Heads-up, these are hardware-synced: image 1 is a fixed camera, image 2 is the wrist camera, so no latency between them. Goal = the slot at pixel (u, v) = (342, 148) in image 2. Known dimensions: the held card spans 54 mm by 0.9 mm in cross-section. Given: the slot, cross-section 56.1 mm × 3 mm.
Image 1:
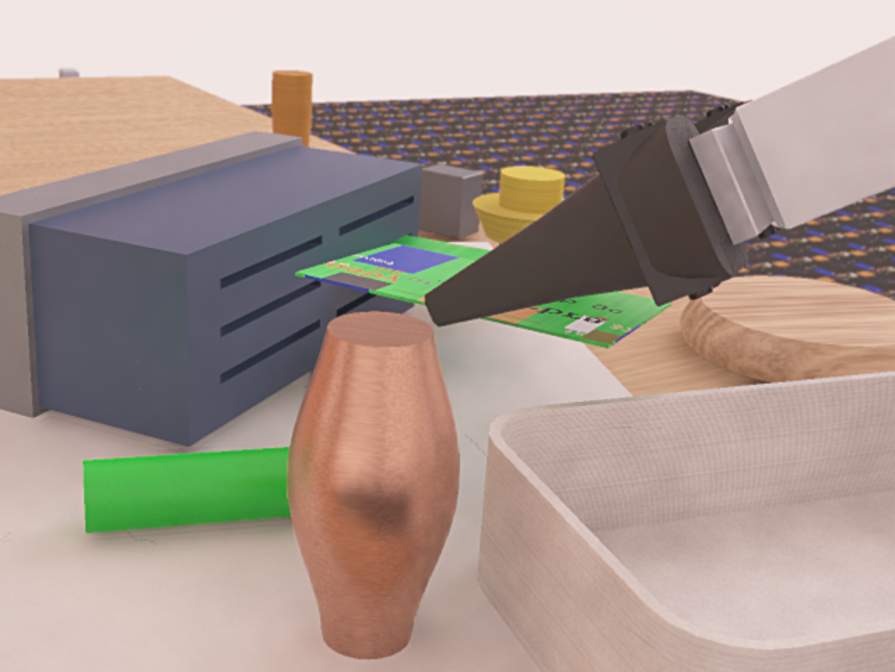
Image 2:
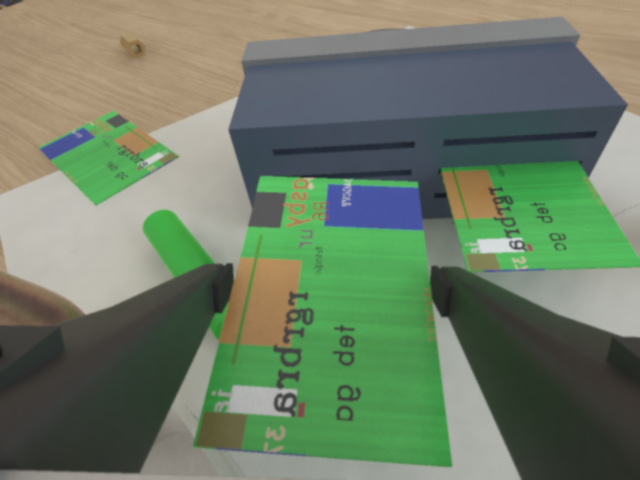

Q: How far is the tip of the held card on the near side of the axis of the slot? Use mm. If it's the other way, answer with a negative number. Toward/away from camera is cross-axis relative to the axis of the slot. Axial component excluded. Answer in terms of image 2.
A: +5.2

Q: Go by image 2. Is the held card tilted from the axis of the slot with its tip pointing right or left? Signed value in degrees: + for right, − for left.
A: +3

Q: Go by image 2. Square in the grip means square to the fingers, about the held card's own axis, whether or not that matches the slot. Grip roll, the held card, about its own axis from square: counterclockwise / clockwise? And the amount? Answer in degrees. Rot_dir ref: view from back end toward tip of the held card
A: 0 degrees

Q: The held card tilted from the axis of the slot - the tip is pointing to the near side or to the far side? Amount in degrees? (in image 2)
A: 1 degree to the near side

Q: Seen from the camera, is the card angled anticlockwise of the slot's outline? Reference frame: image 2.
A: No
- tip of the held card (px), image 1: [348, 258]
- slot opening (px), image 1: [274, 260]
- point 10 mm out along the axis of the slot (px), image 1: [304, 266]
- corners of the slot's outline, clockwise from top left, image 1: [220, 279], [322, 234], [322, 244], [220, 289]
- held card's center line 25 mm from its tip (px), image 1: [427, 275]
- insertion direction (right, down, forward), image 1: [-0.91, -0.19, 0.37]
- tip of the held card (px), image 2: [338, 179]
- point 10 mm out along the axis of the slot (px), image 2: [342, 164]
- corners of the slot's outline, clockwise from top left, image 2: [271, 149], [415, 141], [414, 147], [273, 155]
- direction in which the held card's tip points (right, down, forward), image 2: [0.07, -0.77, 0.64]
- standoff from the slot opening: 24.7 mm
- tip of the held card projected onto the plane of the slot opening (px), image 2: [338, 137]
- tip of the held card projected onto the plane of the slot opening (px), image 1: [272, 243]

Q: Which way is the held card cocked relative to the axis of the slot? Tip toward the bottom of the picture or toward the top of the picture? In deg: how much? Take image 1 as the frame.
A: 2 degrees up

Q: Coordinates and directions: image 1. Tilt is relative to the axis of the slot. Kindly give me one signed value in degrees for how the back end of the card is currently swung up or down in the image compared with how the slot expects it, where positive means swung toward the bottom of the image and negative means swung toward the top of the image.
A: +2°
